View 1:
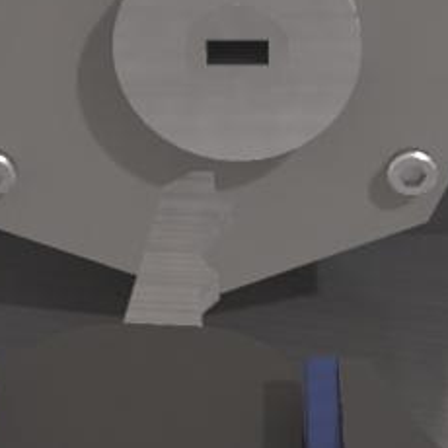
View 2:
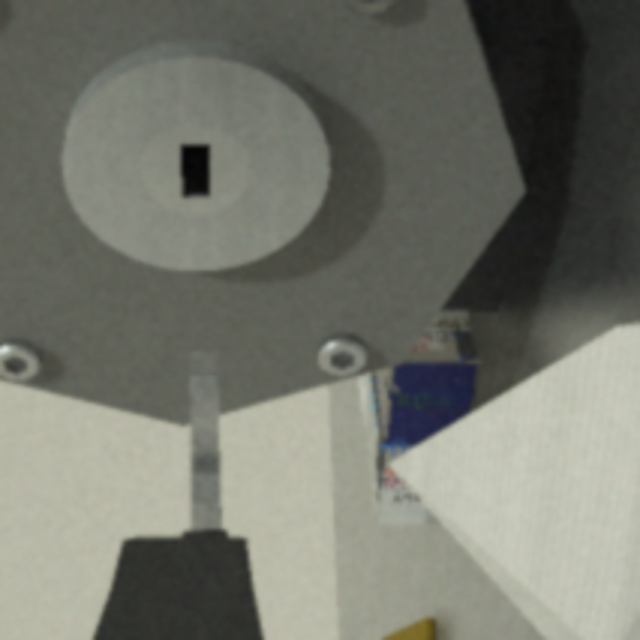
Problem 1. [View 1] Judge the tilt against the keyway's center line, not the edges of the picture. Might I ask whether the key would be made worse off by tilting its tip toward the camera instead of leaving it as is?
Yes
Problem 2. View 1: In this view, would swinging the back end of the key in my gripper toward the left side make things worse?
Yes
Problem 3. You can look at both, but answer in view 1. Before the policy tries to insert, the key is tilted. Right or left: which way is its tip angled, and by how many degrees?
Right, 4 degrees
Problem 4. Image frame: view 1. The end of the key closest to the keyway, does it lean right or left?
It leans right.
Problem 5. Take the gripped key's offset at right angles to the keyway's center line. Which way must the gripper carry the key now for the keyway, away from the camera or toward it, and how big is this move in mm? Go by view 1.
Toward the camera, 1.8 mm.
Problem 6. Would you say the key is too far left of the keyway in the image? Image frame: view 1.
Yes
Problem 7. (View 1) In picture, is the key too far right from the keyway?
No
